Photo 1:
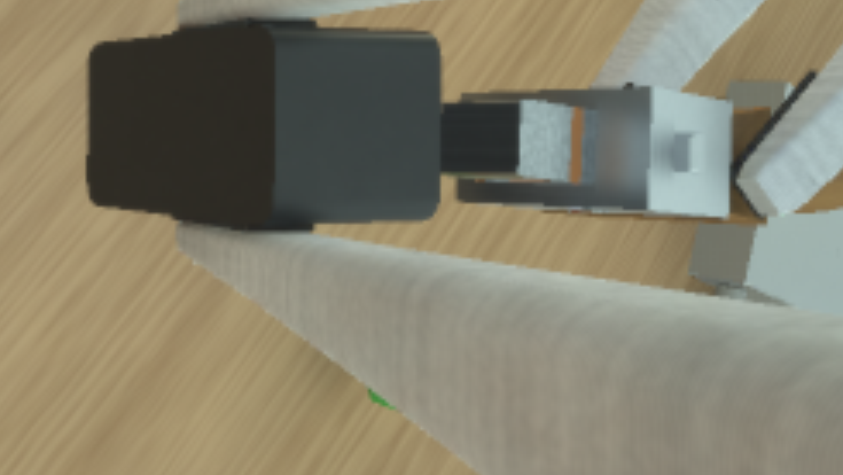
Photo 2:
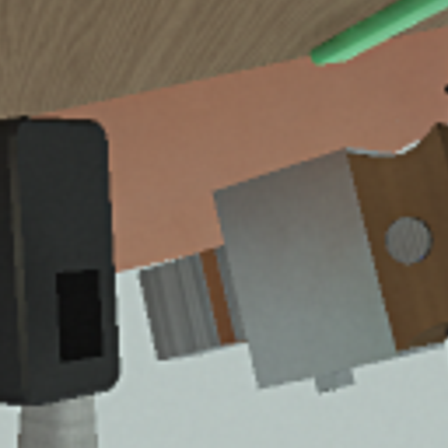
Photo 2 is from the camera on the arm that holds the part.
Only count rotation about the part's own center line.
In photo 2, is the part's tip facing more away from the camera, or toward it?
Away
